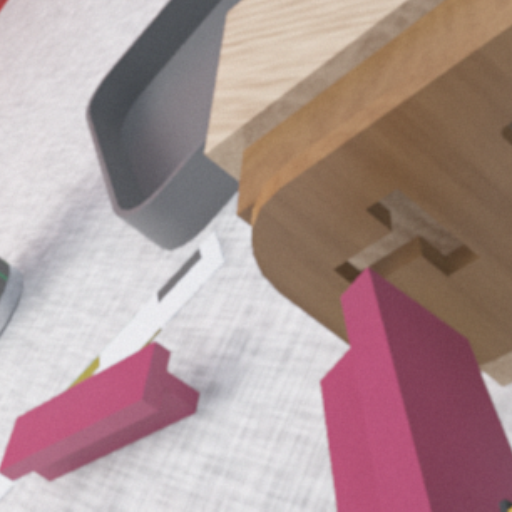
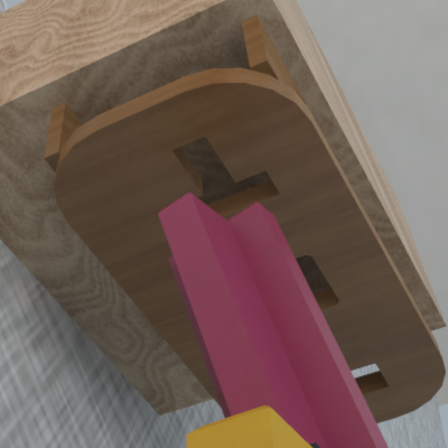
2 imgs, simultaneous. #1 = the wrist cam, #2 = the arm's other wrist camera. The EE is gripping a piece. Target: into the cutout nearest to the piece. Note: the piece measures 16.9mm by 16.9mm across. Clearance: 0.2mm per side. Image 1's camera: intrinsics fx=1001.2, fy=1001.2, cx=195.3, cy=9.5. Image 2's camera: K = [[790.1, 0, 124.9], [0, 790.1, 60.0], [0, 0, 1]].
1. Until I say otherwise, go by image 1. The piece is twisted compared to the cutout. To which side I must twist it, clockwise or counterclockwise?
Clockwise

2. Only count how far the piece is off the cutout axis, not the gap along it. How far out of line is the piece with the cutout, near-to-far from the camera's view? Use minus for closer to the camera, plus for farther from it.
+3.2 mm

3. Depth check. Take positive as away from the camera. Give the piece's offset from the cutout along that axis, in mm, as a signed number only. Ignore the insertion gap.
+3.2

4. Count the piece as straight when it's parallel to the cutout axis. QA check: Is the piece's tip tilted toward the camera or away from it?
The tip is tilted 18° away from the camera.

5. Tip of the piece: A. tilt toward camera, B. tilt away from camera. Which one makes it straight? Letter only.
A

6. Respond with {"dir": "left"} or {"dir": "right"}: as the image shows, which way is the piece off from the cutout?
{"dir": "left"}

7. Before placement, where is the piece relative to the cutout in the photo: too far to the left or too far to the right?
It's too far to the left.

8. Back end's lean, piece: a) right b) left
a

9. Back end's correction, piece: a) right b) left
b
